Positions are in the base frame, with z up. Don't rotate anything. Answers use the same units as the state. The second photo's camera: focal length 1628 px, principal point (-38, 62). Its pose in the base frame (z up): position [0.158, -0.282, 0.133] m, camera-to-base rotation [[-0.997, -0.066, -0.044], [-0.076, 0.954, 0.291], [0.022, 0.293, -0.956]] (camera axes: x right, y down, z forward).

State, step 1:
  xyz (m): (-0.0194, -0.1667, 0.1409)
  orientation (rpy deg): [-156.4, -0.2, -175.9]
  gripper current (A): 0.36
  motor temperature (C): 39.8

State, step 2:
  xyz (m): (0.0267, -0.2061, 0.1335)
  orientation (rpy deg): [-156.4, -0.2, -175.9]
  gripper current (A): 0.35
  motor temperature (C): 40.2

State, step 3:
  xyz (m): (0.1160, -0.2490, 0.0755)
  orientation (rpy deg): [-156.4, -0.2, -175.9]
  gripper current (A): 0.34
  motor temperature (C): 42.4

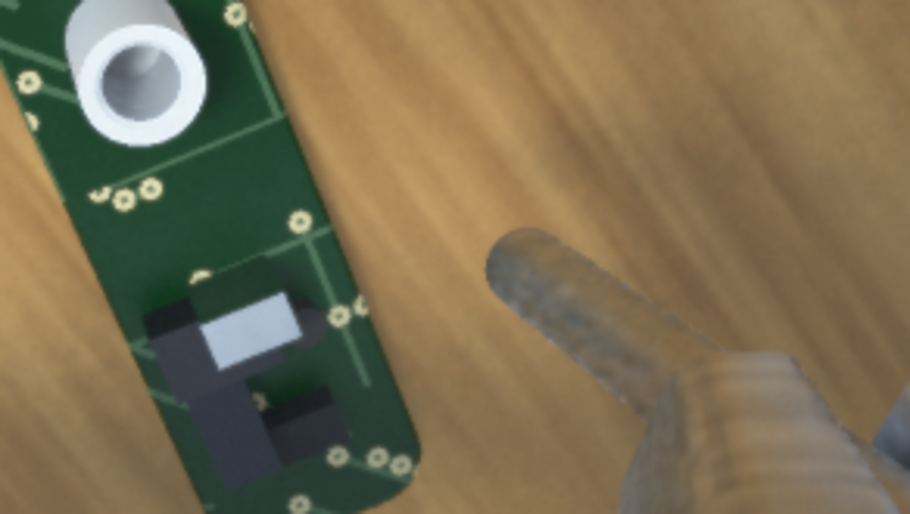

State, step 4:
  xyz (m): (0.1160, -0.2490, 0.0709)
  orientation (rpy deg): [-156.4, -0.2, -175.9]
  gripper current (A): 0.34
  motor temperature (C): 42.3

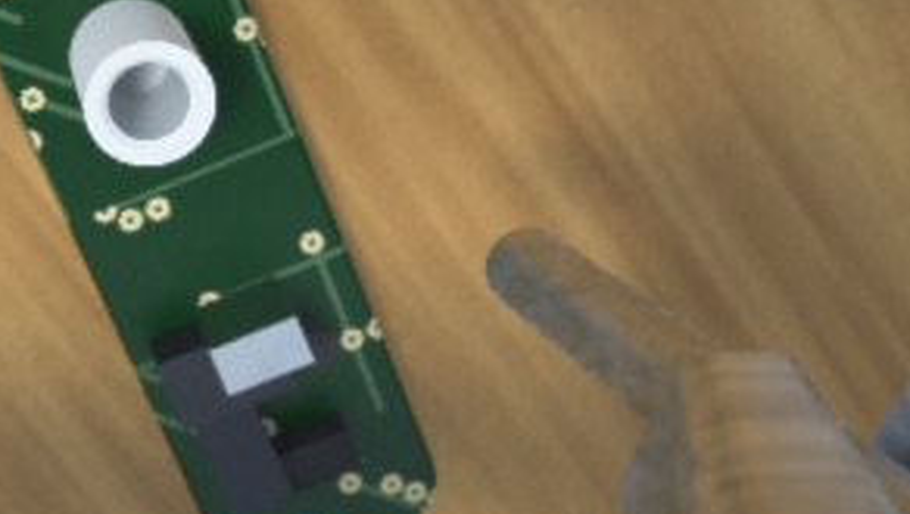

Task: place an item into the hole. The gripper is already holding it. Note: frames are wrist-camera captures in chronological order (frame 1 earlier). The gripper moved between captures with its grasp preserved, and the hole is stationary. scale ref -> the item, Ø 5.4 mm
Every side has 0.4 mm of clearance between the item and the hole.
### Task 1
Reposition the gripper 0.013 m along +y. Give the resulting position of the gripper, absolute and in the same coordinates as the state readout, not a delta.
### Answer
(0.1160, -0.2360, 0.0709)
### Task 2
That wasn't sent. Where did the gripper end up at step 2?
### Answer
(0.0267, -0.2061, 0.1335)
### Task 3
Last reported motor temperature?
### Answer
42.3 C
